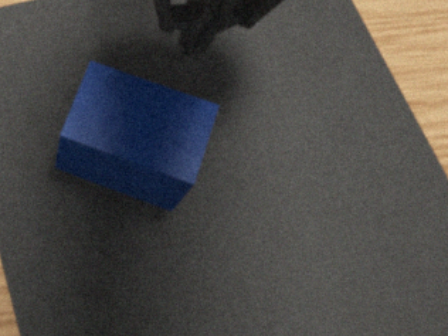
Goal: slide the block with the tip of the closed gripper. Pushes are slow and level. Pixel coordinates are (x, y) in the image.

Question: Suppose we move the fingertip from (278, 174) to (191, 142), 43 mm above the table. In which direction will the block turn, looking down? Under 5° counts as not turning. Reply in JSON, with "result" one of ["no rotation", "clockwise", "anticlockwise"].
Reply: {"result": "no rotation"}
